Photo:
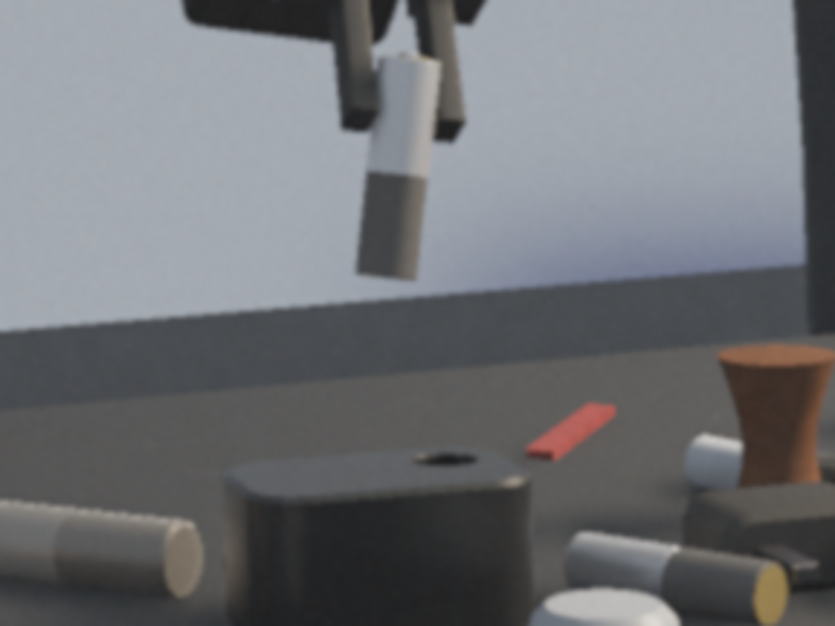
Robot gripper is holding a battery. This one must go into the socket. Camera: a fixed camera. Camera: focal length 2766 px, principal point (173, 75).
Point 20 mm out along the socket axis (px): (442, 372)
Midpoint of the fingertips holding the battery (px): (403, 126)
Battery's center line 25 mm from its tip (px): (397, 168)
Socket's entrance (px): (444, 459)
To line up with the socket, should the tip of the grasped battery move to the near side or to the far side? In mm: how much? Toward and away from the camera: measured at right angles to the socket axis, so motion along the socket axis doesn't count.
Can't tell exactly from this view: probably between 6.0 mm to the near side and 8.0 mm to the far side. I'd look again from closer, or from another side.
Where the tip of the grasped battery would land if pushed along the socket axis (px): (390, 462)
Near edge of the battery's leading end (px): (385, 279)
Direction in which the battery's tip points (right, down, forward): [-0.11, 0.99, -0.05]
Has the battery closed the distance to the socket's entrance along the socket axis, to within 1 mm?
No
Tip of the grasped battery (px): (385, 278)
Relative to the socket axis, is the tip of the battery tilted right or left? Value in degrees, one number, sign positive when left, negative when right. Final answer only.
7.7
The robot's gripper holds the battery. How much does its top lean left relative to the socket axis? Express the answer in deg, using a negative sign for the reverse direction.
-7.7
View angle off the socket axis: 78.5°
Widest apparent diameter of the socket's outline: 65 px
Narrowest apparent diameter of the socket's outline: 13 px
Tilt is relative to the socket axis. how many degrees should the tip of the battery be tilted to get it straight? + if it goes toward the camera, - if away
-6.9°
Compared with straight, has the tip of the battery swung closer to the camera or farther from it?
closer
